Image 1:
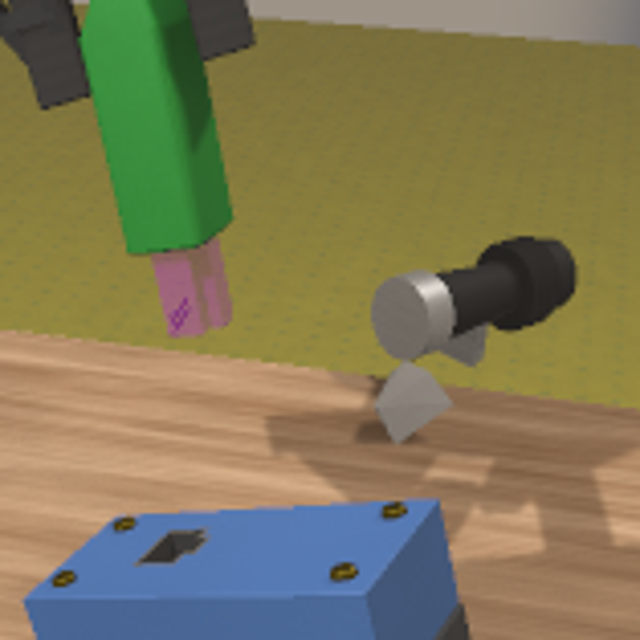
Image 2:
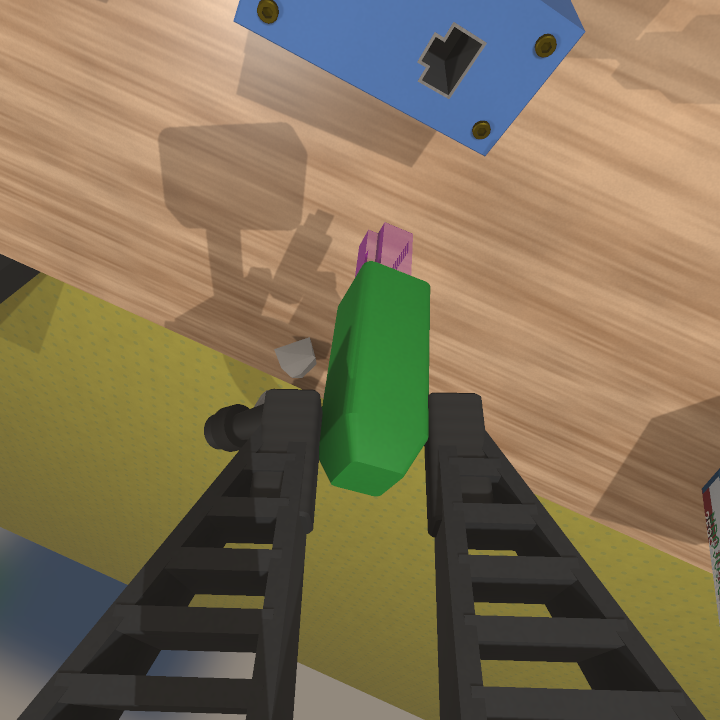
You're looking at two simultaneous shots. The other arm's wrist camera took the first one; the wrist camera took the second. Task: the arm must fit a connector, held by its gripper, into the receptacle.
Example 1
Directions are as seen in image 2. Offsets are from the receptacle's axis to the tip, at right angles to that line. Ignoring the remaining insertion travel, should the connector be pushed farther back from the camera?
No.
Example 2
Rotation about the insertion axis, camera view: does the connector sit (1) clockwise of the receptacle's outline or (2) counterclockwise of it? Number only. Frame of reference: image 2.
2
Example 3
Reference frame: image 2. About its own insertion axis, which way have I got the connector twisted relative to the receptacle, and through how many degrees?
Counterclockwise, through 4 degrees.
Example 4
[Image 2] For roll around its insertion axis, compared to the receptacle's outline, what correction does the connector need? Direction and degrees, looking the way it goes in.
Clockwise 4°
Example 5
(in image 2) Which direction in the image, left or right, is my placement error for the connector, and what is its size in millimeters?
Left, 15.6 mm
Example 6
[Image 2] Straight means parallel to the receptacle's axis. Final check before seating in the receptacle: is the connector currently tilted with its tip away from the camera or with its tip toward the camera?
It is tilted with its tip 2° away from the camera.
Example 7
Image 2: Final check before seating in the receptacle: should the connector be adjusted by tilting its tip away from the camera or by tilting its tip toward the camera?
It should be adjusted by tilting its tip 2° toward the camera.
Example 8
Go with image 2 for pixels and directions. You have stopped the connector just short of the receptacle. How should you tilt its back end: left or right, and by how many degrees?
Right, 3°
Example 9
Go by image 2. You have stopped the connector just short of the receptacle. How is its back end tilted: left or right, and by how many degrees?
Left, 3°
